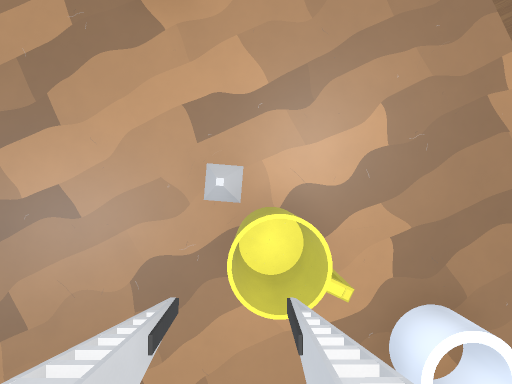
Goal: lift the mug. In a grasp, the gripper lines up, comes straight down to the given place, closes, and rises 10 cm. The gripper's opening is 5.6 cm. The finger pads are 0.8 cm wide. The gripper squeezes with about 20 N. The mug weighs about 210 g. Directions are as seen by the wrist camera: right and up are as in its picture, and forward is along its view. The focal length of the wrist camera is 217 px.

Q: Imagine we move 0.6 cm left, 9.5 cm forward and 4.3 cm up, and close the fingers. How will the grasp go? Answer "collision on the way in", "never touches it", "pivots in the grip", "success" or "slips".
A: collision on the way in
